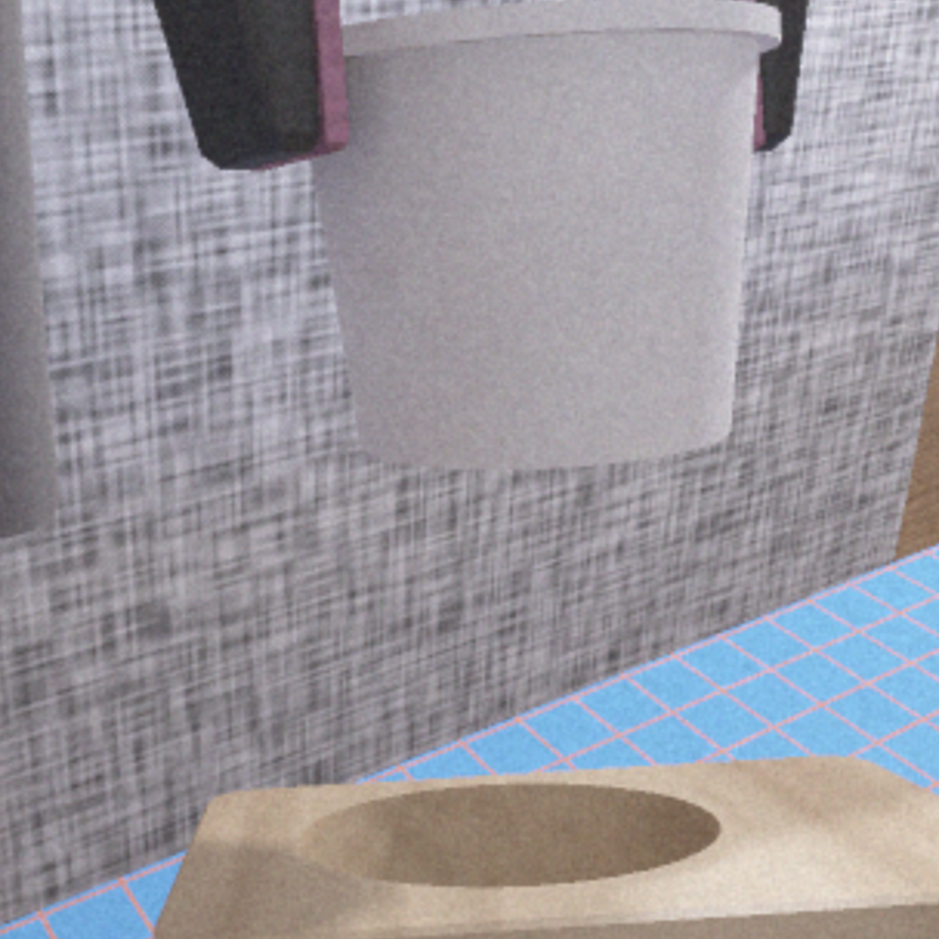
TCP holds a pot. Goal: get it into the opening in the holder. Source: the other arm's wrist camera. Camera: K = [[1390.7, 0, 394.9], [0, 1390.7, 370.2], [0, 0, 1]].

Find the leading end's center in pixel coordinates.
[543, 435]

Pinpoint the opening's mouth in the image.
[507, 827]

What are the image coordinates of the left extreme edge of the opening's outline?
[301, 834]

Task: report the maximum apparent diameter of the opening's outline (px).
419 px

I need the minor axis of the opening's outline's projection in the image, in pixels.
103 px

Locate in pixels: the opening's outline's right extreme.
[719, 821]

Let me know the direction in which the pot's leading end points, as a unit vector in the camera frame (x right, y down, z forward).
[0.06, 0.99, 0.11]

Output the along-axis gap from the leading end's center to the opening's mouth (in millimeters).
29.0 mm

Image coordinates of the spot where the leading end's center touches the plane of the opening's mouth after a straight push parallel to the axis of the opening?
[565, 812]

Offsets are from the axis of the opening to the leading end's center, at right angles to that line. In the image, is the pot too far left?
No

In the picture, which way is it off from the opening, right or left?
right

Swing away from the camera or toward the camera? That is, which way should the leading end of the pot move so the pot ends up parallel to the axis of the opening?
toward

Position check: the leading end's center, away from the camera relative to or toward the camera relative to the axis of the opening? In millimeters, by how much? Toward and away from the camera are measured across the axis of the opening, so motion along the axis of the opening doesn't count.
away, 4.1 mm

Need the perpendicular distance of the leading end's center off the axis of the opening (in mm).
6.0 mm

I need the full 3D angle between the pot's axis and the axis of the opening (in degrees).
11 degrees
